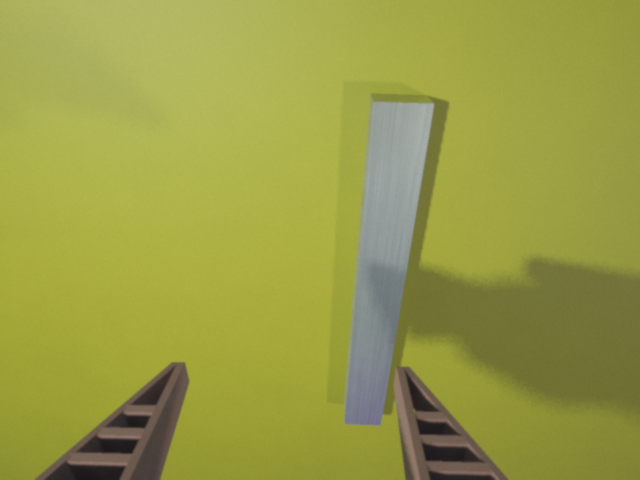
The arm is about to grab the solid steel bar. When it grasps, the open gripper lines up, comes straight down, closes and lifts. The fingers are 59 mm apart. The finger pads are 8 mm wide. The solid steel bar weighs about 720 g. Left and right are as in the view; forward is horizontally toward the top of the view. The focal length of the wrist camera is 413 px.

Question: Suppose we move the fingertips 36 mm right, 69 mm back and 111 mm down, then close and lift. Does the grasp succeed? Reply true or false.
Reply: true

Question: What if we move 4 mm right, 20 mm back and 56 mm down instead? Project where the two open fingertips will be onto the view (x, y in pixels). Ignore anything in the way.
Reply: (244, 299) and (383, 301)

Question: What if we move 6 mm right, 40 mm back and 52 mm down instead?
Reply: (250, 341) and (384, 343)

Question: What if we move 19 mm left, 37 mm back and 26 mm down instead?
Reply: (175, 382) and (327, 385)
